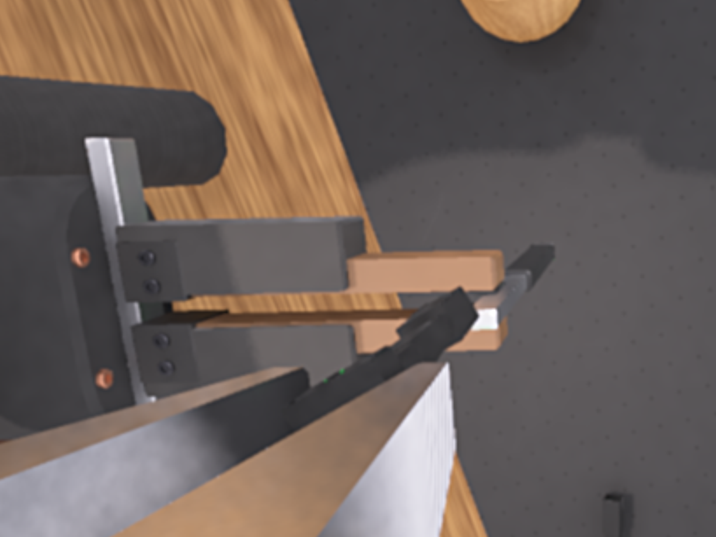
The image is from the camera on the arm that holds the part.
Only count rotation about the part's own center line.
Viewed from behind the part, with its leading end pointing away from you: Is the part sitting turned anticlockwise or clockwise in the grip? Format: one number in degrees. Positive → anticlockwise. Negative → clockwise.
28
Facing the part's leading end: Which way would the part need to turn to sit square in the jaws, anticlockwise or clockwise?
anticlockwise
